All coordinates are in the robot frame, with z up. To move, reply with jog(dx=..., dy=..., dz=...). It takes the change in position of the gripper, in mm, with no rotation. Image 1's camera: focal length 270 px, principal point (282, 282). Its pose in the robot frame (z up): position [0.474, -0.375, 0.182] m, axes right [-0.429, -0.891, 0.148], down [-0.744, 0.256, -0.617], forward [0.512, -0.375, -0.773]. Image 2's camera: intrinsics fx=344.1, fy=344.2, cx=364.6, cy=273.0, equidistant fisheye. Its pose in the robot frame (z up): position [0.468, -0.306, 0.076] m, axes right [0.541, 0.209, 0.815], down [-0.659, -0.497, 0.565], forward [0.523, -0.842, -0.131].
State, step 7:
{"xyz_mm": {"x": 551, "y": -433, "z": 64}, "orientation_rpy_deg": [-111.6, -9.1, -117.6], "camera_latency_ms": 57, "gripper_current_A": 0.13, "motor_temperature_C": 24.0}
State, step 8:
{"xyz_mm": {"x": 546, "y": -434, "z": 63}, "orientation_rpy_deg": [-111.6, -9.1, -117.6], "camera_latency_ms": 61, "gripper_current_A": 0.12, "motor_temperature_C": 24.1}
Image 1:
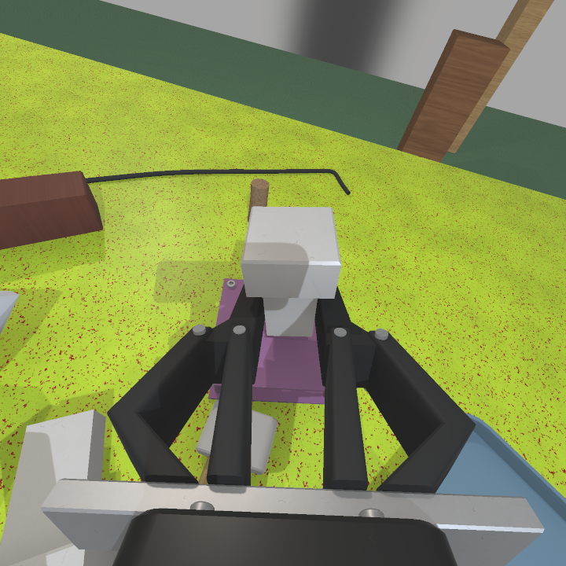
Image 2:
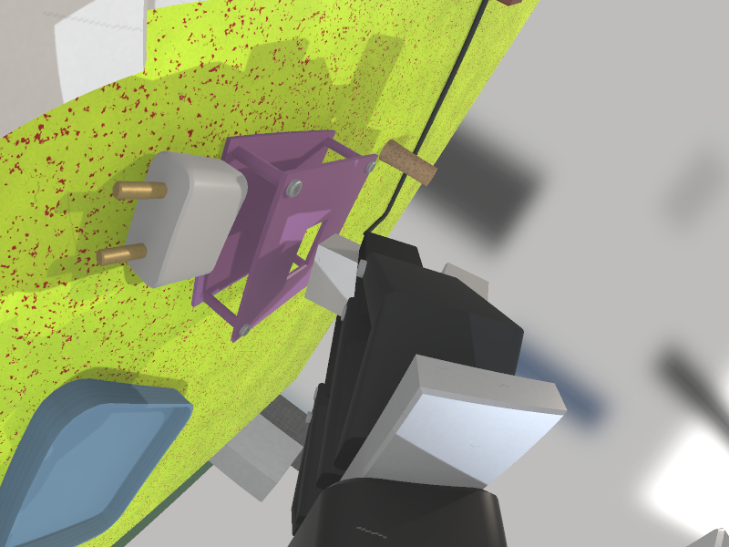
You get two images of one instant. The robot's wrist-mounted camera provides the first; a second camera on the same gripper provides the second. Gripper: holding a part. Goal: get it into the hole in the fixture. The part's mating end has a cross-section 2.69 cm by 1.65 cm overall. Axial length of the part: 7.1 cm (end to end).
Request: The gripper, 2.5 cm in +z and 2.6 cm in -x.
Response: jog(dx=-26, dy=0, dz=25)
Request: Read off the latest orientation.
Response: [-111.6, -9.1, -117.6]
